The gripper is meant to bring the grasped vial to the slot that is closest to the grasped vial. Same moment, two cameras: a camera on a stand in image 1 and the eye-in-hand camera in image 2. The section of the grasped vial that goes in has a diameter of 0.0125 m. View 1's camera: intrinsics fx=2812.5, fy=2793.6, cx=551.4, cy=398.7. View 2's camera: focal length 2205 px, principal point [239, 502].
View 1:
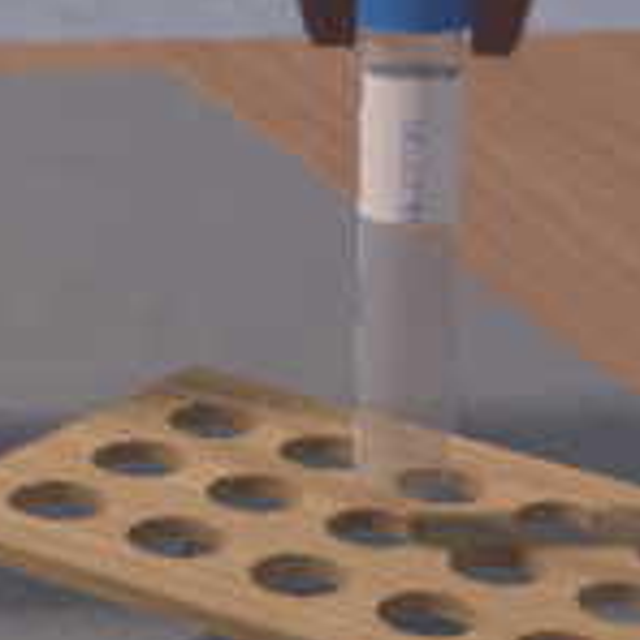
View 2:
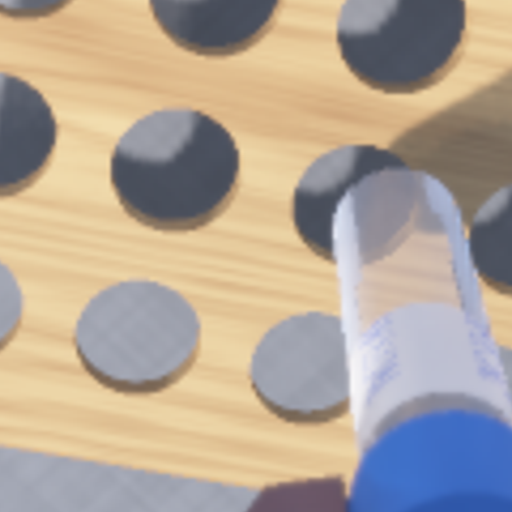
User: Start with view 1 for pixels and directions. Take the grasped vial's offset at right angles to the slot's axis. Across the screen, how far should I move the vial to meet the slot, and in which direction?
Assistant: 3.2 mm to the left

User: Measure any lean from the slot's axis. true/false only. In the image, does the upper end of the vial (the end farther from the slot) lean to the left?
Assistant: true

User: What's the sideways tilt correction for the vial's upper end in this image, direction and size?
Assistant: Right, 3°

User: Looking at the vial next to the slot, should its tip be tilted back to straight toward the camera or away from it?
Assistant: Its tip should be tilted back away from the camera.

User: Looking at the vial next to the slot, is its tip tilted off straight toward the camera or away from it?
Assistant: Its tip is tilted off toward the camera.
